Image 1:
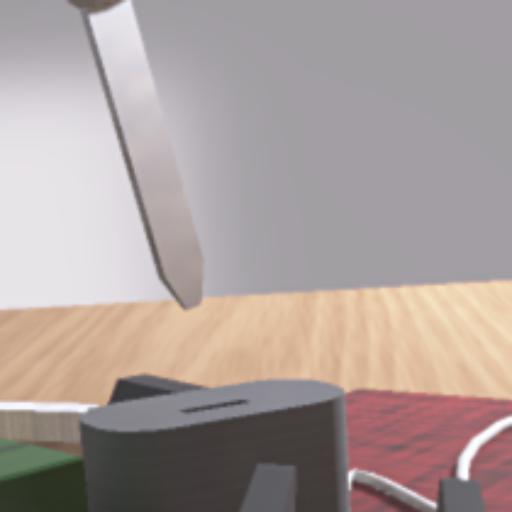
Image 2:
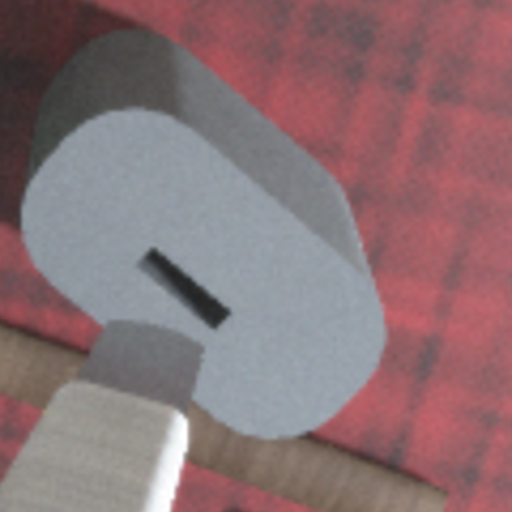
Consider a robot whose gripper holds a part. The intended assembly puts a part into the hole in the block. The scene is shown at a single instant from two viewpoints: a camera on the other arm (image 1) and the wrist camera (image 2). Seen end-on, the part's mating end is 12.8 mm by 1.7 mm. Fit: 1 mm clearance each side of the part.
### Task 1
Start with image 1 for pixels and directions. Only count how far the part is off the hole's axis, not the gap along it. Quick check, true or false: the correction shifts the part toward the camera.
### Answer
False

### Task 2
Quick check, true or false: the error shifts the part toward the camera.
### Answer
True

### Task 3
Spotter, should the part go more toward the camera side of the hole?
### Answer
No

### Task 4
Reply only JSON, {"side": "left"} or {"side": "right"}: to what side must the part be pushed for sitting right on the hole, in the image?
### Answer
{"side": "right"}

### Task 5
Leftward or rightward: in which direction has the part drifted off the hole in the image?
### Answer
Leftward

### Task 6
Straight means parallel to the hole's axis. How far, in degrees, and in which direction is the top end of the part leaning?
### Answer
12° to the left

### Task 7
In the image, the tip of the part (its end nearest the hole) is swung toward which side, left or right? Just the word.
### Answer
right

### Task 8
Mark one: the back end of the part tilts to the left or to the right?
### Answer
left
